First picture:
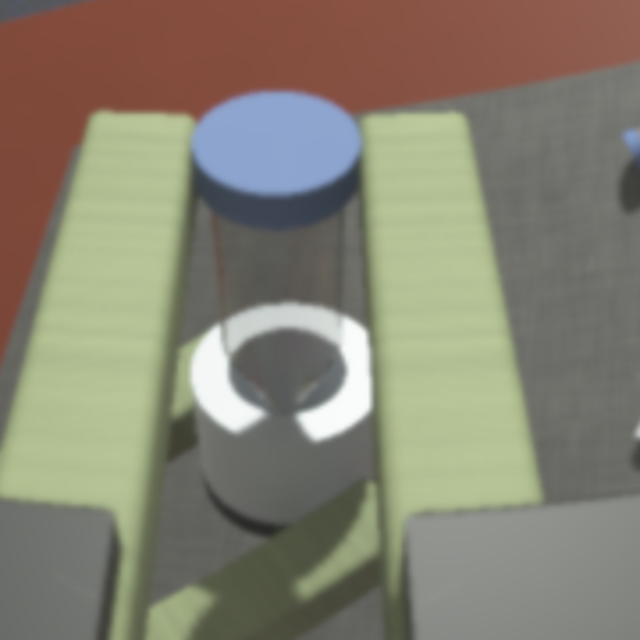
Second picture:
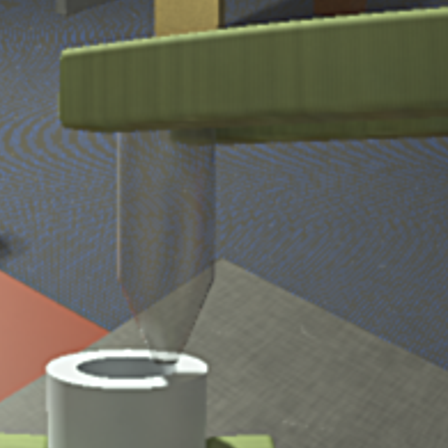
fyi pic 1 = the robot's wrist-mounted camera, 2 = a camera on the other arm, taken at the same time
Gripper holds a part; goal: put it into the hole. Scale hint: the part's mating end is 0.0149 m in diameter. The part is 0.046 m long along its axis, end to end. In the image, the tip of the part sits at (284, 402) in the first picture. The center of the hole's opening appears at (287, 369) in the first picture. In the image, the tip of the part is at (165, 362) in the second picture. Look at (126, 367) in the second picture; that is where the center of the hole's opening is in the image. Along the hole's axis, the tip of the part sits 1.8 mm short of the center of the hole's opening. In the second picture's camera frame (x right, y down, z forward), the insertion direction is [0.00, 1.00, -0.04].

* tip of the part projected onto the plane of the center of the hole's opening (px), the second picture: (165, 373)
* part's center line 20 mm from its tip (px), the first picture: (281, 303)
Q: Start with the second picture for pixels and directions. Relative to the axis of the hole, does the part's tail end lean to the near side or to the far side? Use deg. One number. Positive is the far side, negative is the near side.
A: 0
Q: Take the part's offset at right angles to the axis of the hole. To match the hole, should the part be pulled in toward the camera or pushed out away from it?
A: Pushed out
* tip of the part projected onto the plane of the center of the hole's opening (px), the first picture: (284, 410)
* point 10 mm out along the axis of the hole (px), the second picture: (126, 306)
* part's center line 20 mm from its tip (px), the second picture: (166, 235)
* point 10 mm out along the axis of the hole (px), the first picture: (286, 323)
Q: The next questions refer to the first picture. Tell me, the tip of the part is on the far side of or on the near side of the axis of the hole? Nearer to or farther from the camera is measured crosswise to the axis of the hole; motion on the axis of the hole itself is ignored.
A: near side
